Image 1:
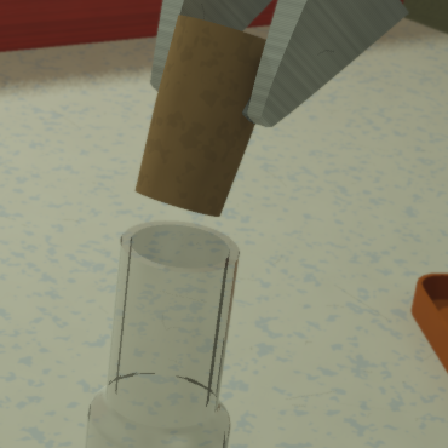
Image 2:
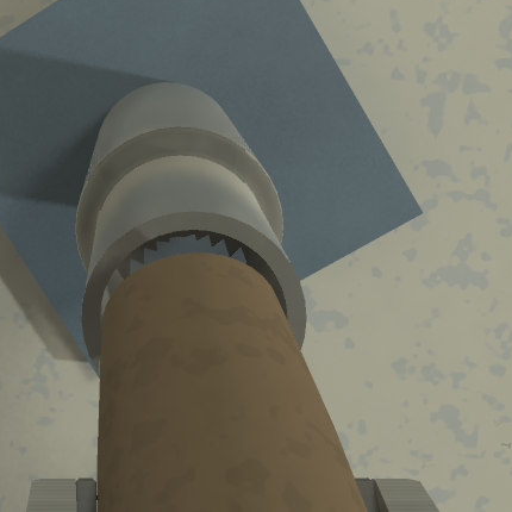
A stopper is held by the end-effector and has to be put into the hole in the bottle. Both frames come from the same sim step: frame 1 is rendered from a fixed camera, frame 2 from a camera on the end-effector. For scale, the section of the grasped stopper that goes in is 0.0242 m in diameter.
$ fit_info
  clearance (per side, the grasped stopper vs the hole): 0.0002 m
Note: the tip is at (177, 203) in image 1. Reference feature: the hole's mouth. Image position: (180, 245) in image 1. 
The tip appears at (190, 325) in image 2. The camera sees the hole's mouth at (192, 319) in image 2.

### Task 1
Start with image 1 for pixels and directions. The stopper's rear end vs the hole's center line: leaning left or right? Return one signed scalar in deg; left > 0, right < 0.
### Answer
-10
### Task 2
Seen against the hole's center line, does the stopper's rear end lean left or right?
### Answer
right
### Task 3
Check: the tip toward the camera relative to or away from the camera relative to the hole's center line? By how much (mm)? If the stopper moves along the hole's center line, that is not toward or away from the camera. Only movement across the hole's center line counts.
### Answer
toward, 3 mm
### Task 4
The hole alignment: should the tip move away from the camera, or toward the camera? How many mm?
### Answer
away, 3 mm
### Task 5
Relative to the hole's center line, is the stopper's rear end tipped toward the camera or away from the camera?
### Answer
away
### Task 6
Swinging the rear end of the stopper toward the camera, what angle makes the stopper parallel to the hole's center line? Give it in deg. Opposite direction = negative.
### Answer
19
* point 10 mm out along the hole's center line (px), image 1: (184, 208)
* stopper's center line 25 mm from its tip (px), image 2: (222, 491)
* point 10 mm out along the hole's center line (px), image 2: (197, 347)
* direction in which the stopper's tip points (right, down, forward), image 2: [0.00, -0.53, 0.85]
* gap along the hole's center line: 13 mm
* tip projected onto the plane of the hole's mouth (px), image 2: (185, 292)
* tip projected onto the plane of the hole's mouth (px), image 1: (172, 250)
